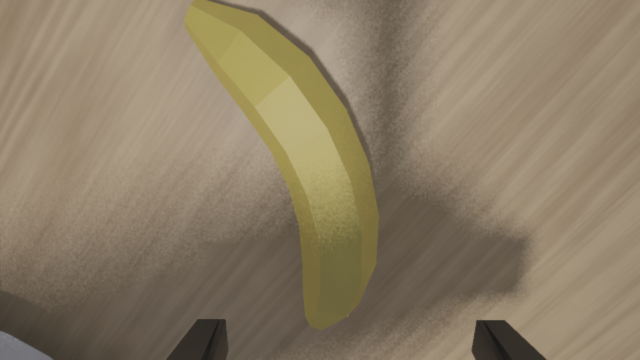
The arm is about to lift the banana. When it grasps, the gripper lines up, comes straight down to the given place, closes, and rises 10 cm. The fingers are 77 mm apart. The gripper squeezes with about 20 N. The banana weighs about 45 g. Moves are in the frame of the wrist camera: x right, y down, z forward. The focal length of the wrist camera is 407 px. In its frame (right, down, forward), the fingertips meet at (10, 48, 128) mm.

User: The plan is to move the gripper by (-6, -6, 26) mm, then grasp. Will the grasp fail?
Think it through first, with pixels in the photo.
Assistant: Open fingertips: (228, 292) and (431, 293)
Their height above the table: 8 mm
Way in: clear.
The fingers overlap it by 13 mm from their tips.
Width at the pads: 23 mm
Once gripped, the pads press on it about 10° from head-on.
Weight: about 45 g
Center of mass: (312, 180), 47 mm horizontally from the middle of where it's gripped
The pads can hold that.
Answer: No
